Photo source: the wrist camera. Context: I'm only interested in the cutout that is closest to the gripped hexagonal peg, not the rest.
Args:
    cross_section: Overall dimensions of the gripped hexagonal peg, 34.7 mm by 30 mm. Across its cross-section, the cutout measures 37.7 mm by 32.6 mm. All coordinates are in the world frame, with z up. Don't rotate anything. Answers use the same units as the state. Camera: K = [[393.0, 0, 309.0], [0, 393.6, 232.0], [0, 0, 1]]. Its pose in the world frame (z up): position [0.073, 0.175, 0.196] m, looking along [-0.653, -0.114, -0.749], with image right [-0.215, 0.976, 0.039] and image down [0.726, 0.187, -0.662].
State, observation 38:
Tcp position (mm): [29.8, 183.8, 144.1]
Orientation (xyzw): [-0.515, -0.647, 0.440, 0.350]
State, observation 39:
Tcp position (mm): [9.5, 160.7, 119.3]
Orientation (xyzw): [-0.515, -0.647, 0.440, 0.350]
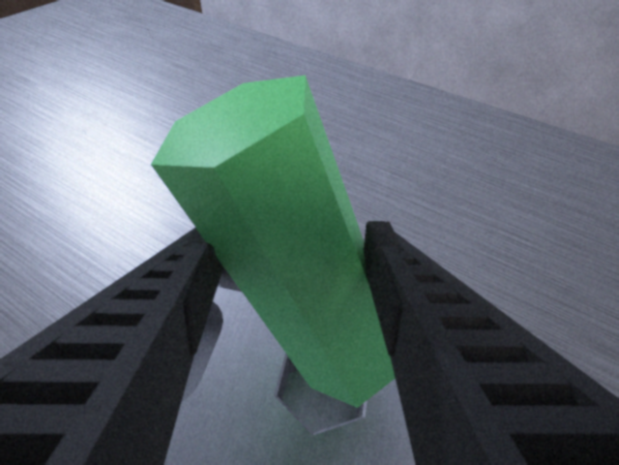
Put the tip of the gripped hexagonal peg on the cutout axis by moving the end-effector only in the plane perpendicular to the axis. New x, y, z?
[9.5, 152.5, 119.3]
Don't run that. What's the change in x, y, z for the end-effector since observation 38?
[-20.3, -23.1, -24.8]
